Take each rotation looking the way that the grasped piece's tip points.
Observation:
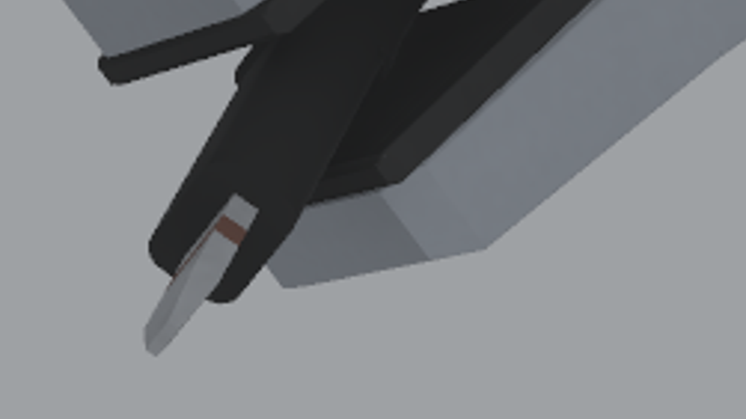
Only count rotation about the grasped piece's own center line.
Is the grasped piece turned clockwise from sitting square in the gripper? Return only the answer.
yes
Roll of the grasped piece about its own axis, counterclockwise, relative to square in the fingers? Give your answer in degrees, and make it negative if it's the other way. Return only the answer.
-19
